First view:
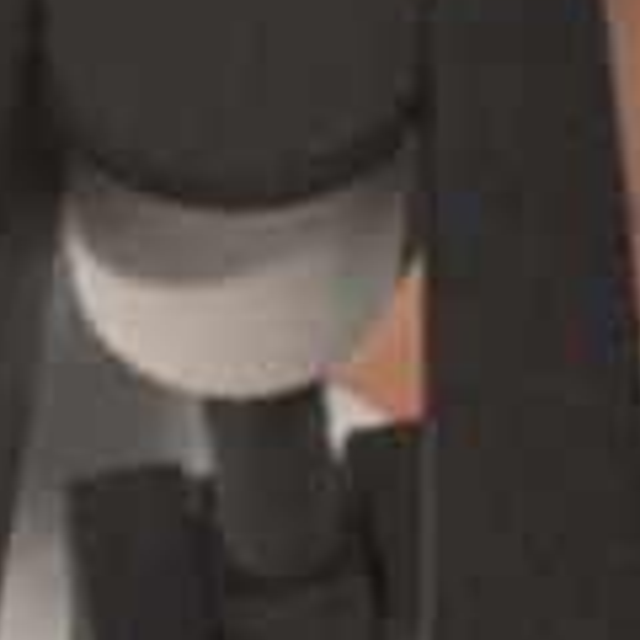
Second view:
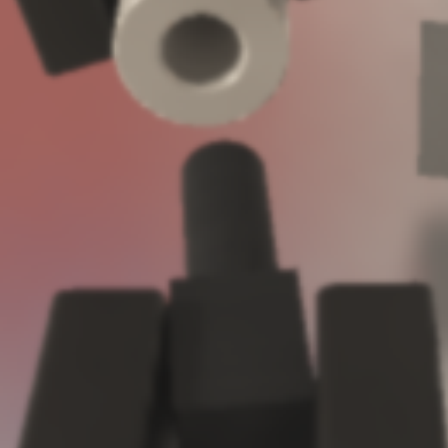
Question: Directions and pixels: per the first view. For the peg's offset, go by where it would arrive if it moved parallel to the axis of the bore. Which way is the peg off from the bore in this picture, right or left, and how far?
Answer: Right, 2.1 mm
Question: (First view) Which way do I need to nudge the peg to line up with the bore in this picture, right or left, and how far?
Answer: Left, 2.1 mm
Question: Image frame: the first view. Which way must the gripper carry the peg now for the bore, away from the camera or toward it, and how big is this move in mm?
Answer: Toward the camera, 5.3 mm.
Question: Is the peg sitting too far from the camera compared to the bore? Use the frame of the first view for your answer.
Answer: Yes
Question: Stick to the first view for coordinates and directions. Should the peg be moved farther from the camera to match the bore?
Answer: No
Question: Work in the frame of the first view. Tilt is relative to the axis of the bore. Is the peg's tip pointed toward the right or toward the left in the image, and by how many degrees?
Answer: Toward the left, 4°
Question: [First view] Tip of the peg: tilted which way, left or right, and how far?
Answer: 4° to the left
